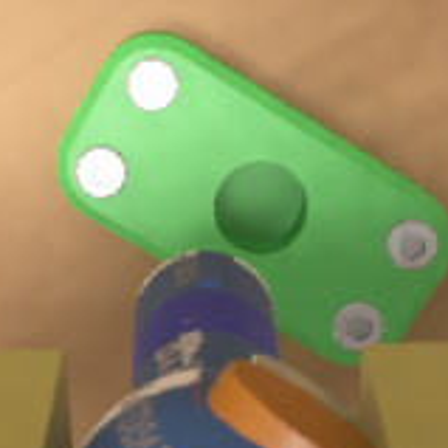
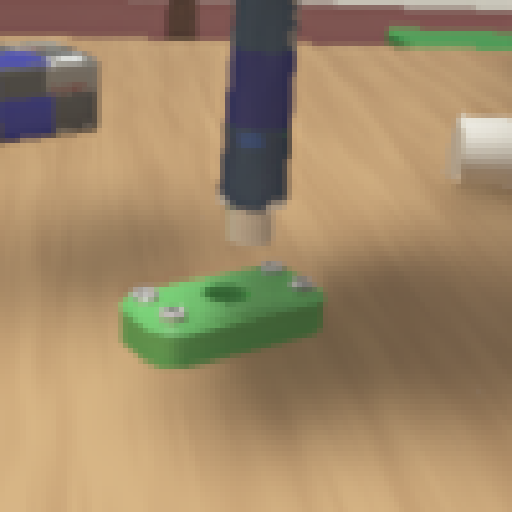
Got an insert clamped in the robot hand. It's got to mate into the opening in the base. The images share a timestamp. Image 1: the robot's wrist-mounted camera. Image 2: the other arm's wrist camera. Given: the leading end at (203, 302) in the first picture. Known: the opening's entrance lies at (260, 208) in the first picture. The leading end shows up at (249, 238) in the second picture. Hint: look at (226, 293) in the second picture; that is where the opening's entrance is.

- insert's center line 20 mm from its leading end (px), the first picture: (206, 352)
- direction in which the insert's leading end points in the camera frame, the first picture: [-0.02, -0.31, 0.95]
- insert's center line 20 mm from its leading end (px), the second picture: (257, 137)
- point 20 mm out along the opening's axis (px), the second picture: (231, 202)
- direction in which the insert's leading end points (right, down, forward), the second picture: [-0.05, 0.87, 0.50]
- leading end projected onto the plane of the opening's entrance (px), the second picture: (244, 311)
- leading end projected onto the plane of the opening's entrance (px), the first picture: (201, 271)
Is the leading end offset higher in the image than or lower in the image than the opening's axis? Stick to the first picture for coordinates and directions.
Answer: lower
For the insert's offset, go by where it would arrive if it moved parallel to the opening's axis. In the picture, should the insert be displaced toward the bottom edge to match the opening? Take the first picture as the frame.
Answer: No
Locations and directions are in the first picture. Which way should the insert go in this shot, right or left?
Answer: It should go right.
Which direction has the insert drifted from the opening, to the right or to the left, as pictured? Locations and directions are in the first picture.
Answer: It has drifted to the left.
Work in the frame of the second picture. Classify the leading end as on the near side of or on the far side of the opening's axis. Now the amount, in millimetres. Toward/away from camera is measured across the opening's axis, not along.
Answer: 9 mm to the near side
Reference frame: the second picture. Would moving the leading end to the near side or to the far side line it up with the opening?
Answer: far side
